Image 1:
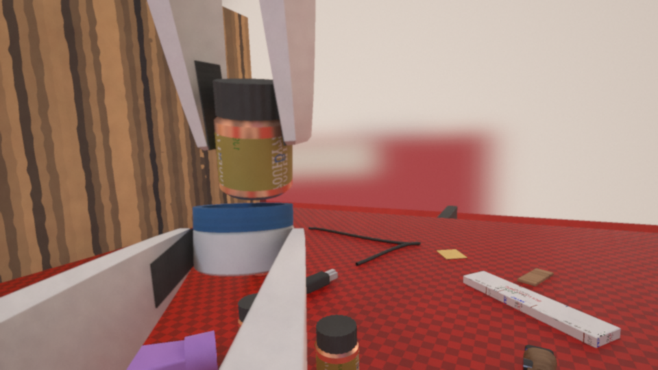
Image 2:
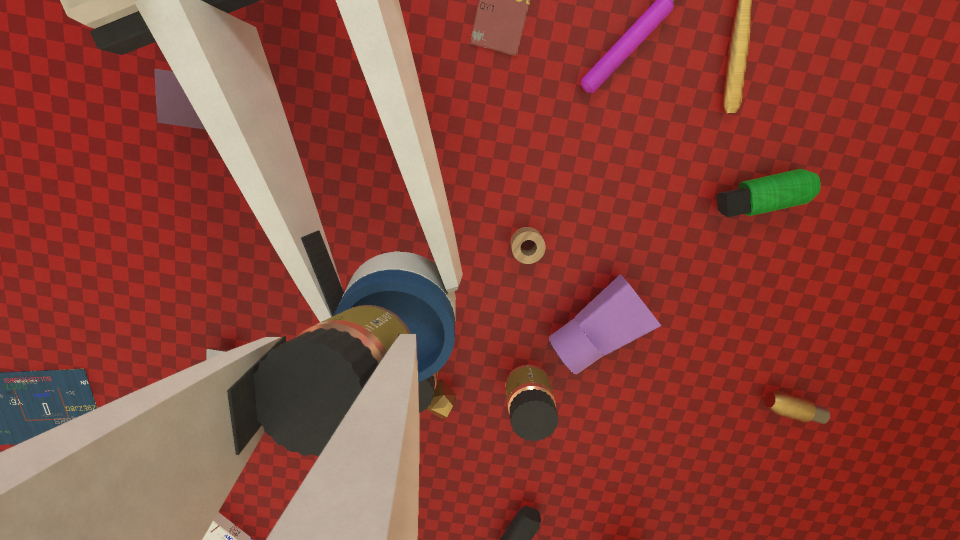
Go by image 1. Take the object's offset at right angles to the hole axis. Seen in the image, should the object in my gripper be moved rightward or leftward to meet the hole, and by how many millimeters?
Leftward, 5.0 mm
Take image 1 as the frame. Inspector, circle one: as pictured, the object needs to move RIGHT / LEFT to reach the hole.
Left
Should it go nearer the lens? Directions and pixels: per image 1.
No
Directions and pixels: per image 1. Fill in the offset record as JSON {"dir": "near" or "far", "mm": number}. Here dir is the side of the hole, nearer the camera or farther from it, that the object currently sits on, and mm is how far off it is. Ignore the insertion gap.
{"dir": "near", "mm": 2.7}
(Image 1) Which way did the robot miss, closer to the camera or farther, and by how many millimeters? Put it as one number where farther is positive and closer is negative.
-2.7 mm
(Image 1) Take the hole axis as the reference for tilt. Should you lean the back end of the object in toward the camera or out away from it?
away
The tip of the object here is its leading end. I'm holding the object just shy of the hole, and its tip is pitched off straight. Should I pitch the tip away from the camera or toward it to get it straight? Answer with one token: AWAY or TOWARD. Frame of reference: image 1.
TOWARD
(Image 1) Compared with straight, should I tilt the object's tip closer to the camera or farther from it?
Closer to the camera.
